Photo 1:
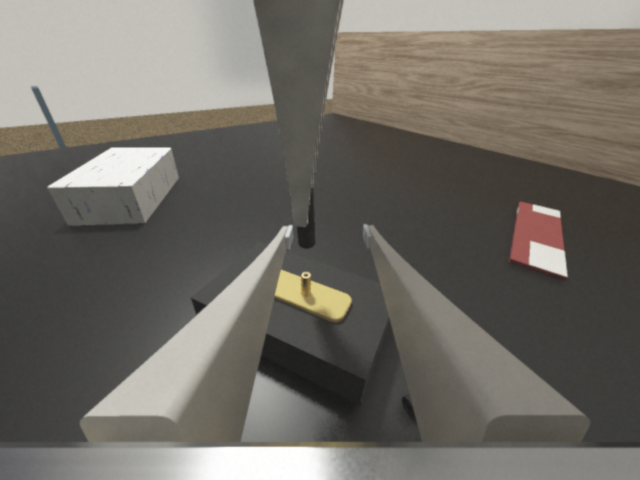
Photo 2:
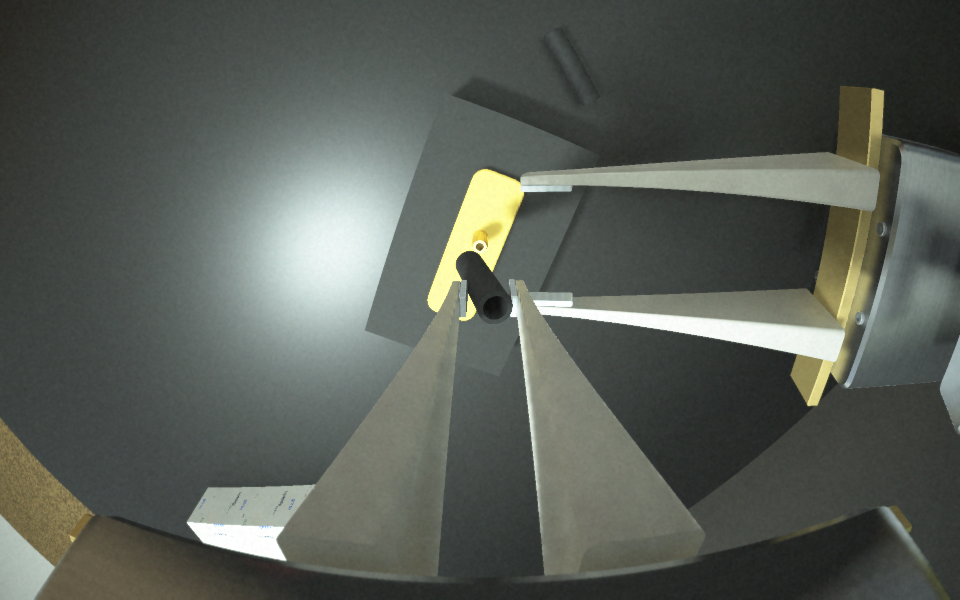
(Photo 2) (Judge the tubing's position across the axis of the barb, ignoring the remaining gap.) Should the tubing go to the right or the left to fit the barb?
It should go to the right.

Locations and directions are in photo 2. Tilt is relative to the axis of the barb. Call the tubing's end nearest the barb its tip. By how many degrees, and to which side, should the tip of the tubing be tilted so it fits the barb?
13° to the right

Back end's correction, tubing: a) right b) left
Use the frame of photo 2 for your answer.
b

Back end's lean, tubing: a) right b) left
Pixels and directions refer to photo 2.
a
